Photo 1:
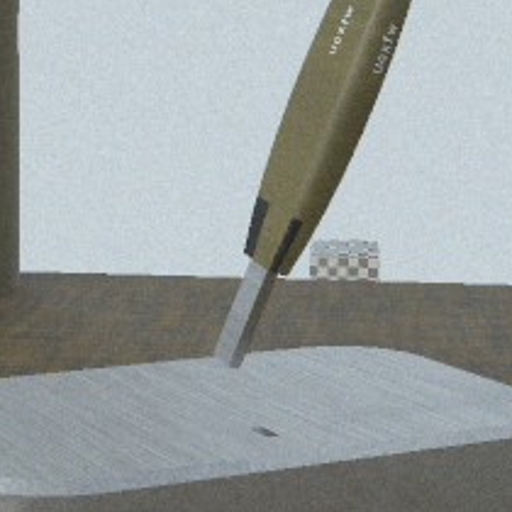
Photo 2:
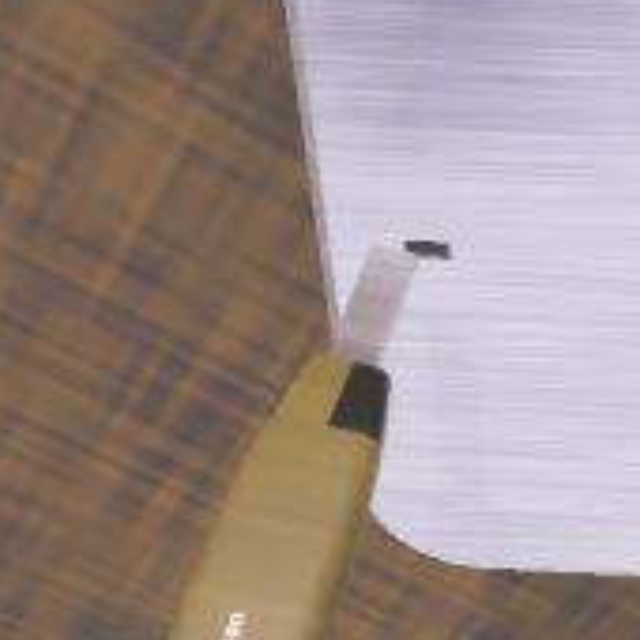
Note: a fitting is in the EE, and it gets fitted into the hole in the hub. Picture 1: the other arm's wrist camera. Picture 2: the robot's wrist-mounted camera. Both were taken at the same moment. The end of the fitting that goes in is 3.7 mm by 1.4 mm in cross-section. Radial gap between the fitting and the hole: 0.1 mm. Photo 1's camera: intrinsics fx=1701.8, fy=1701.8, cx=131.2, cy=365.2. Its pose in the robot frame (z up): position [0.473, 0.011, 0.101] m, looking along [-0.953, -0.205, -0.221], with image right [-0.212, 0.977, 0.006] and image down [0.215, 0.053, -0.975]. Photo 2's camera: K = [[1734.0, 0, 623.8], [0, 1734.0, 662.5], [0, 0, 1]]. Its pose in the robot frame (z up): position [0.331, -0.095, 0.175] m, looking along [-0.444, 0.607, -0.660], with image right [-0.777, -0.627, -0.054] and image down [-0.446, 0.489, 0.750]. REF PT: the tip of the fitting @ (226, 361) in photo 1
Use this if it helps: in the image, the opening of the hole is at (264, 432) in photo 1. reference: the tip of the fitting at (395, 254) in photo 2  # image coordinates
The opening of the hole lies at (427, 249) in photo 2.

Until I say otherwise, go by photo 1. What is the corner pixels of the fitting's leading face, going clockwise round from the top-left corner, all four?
(212, 353), (224, 356), (239, 369), (228, 367)
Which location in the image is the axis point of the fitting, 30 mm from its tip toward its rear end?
(333, 94)
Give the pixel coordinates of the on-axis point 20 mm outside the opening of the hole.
(269, 249)
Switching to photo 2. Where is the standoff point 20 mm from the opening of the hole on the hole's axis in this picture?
(393, 403)
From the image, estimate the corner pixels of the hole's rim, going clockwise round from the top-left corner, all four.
(402, 240), (449, 242), (451, 259), (404, 257)
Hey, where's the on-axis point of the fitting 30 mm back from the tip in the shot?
(268, 583)
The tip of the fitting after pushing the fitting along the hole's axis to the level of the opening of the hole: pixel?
(409, 192)
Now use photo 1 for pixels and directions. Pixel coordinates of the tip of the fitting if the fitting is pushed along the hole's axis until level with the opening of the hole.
(224, 439)
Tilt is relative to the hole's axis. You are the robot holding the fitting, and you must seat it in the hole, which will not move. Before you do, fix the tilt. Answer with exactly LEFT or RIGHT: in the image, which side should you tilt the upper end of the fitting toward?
LEFT
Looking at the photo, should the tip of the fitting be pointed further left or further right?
It should be pointed further right.
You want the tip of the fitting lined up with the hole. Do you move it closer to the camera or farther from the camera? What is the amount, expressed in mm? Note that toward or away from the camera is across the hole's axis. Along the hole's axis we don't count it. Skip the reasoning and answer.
farther, 3.7 mm
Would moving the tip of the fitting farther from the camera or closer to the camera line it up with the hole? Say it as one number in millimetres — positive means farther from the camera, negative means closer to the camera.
3.7
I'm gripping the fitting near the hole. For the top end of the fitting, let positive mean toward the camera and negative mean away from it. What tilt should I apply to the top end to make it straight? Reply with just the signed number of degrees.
-2
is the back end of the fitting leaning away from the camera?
no
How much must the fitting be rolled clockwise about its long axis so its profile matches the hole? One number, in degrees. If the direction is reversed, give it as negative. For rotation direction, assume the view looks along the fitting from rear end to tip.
-1
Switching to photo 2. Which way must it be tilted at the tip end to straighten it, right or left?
left
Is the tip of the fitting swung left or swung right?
It's swung right.
